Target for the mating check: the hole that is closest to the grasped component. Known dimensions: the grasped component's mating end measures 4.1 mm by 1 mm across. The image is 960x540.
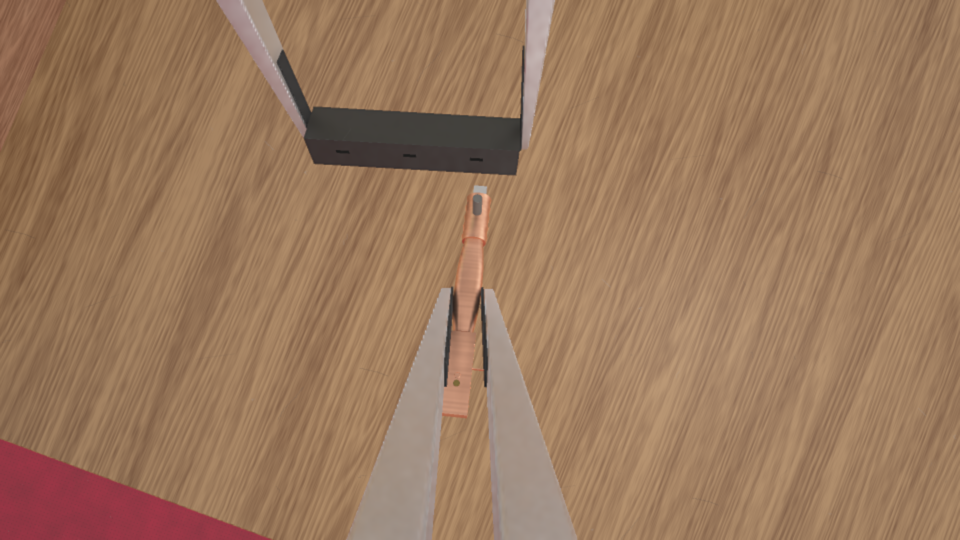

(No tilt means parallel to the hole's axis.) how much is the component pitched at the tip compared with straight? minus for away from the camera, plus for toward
+2°
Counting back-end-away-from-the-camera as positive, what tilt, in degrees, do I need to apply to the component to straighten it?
-2 degrees
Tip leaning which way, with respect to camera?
Toward the camera.
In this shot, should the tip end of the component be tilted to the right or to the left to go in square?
It should be tilted to the left.
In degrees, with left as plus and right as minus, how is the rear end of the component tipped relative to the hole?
+3°
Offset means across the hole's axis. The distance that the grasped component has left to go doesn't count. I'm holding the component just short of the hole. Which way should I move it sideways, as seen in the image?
Left.
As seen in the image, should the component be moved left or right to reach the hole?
Left
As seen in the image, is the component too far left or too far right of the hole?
Too far right
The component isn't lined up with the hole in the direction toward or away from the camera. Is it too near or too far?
Too near
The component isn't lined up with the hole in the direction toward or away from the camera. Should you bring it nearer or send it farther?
Farther
